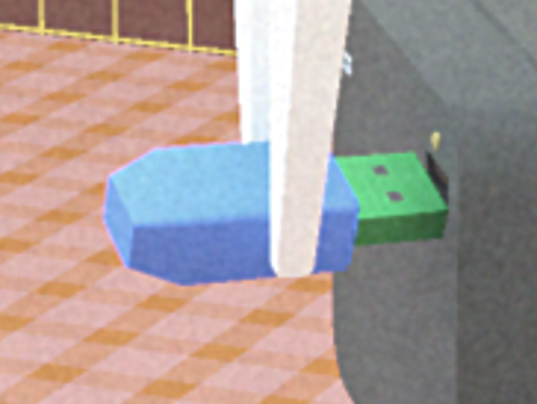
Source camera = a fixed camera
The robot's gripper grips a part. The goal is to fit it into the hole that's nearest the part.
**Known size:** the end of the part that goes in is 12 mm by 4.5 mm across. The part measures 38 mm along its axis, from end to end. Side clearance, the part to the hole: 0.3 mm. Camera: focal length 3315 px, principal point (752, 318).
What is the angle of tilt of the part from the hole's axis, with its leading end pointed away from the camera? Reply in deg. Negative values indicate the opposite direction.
10
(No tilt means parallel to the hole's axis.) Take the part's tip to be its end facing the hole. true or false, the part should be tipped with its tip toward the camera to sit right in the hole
true
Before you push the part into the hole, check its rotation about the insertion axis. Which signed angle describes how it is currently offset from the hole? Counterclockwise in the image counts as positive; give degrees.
-20°
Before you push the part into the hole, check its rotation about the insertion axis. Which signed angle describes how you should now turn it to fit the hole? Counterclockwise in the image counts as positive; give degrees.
+20°
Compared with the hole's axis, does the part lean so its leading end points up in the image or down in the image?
up
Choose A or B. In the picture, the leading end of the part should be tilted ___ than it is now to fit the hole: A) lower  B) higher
A
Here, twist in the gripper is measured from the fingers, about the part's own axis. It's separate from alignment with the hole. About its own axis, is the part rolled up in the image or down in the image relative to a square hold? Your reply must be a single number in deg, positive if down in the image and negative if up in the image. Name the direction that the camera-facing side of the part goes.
12
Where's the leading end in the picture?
(429, 195)
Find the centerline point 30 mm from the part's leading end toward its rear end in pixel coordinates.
(189, 215)
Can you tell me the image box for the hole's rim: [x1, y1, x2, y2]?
[426, 148, 448, 219]
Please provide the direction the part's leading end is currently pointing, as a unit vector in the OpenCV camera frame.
[0.88, -0.10, 0.46]
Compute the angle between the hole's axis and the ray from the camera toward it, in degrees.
78°
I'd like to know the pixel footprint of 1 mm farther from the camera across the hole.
1.7
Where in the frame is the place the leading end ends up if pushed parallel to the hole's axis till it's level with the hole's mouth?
(439, 194)
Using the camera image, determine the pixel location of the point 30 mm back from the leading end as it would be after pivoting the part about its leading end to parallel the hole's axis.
(178, 205)
